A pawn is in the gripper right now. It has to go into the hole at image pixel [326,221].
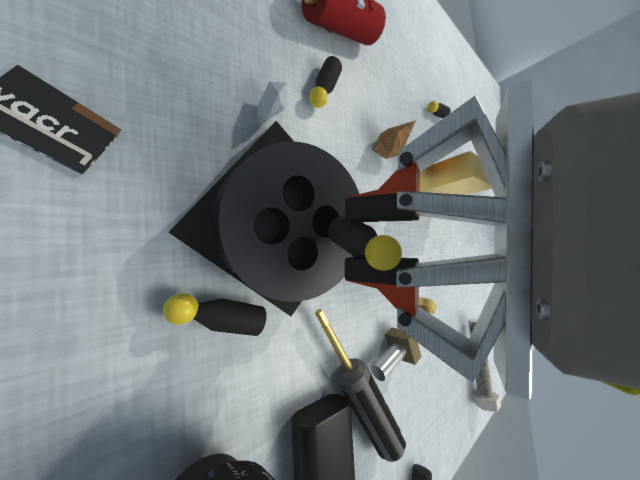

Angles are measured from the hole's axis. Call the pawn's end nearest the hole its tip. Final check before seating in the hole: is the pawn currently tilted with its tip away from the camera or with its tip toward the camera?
It is tilted with its tip 10° away from the camera.
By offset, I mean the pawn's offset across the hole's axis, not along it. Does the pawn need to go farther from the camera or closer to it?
Closer to the camera, by 7 mm.
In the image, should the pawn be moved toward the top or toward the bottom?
Top
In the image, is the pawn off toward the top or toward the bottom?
Bottom
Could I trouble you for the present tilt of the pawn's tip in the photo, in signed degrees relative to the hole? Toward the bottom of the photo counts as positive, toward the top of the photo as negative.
-11°
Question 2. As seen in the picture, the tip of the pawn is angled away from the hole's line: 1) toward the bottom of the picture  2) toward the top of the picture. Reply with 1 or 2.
2
